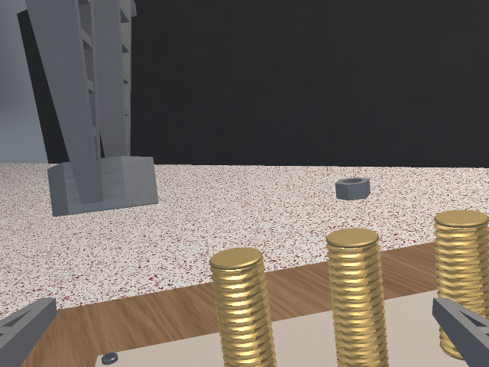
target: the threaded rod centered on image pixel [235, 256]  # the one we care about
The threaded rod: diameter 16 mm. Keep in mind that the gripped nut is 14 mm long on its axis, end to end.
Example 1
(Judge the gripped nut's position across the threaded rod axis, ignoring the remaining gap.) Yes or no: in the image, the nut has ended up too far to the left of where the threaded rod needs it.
Yes
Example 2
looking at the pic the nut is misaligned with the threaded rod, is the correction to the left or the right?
to the right
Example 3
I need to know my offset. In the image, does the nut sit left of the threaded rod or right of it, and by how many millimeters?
Left of it, 33.8 mm
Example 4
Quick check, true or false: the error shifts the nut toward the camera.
False
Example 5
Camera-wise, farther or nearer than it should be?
Farther
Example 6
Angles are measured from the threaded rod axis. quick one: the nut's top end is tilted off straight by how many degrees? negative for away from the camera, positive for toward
-12.1°
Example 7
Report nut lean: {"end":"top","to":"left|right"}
{"end":"top","to":"right"}
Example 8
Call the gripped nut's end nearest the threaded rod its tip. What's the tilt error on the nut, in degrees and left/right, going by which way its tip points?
2.3° left
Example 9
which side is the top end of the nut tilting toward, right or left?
right
